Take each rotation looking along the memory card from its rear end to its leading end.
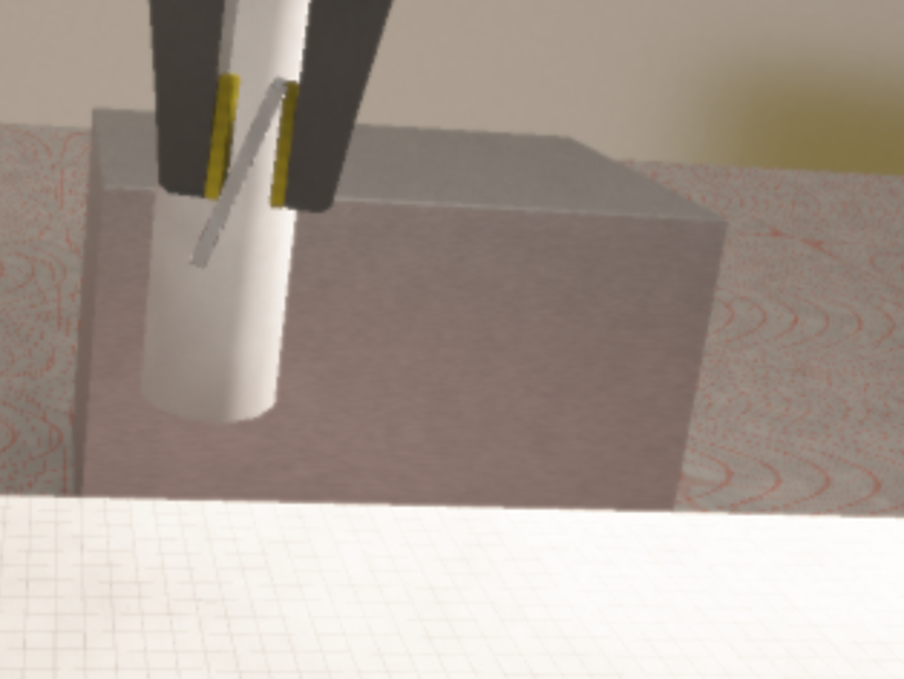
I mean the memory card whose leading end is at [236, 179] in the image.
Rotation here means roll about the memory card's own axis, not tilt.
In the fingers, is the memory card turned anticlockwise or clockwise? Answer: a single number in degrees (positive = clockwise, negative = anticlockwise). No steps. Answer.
-18
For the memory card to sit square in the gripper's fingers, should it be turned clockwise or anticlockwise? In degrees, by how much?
18 degrees clockwise
